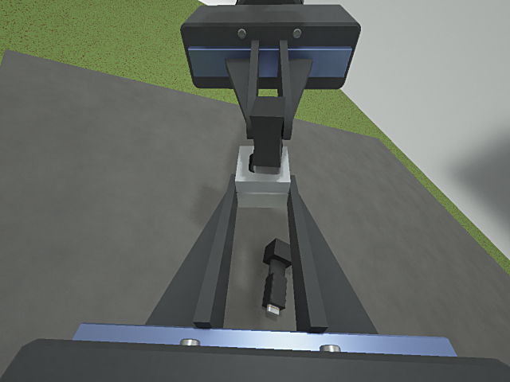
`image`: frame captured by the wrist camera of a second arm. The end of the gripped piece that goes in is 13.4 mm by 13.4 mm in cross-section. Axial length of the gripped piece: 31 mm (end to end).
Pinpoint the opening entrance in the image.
(263, 162)
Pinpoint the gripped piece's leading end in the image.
(268, 166)
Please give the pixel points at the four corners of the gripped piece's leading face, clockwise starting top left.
(257, 157), (281, 159), (279, 175), (253, 173)
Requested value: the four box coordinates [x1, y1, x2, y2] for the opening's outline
[248, 153, 277, 173]
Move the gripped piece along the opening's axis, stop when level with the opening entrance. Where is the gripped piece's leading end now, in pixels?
(267, 169)
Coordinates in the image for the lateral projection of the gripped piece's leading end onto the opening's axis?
(263, 159)
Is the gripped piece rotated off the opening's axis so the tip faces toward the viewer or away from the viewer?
toward
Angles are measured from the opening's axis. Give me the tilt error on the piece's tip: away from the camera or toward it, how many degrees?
Toward the camera, 6°
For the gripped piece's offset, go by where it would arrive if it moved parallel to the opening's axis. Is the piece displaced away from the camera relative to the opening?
No
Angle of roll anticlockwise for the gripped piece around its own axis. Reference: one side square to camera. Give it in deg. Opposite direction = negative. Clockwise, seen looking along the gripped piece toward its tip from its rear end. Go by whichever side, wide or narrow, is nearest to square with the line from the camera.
-5
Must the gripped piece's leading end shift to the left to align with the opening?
yes
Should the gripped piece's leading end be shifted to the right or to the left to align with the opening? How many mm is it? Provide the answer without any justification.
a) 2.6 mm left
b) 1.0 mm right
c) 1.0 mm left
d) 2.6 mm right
a
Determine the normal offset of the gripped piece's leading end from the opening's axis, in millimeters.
5.4 mm
